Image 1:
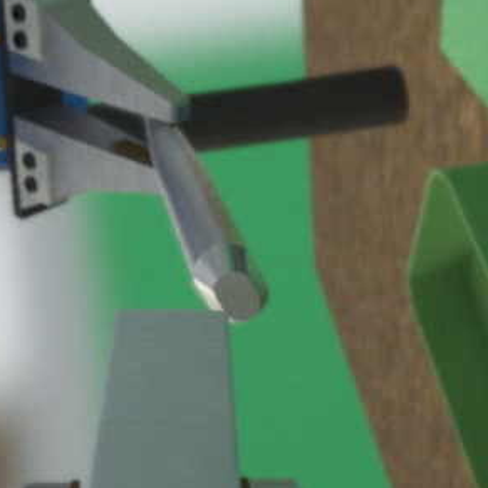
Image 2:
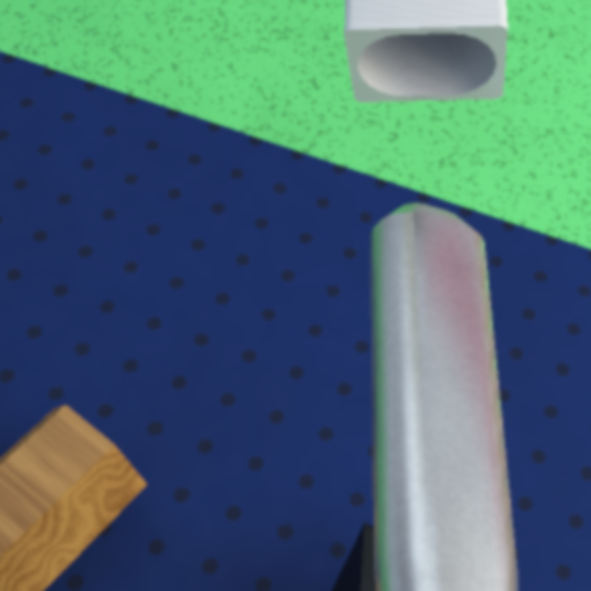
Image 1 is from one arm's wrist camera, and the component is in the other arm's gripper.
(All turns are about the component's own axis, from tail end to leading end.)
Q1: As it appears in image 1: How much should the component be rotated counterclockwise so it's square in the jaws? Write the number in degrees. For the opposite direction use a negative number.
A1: -28
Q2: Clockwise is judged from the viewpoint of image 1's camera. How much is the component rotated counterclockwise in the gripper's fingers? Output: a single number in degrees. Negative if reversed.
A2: 28
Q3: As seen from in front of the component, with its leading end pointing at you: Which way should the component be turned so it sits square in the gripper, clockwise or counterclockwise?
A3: clockwise
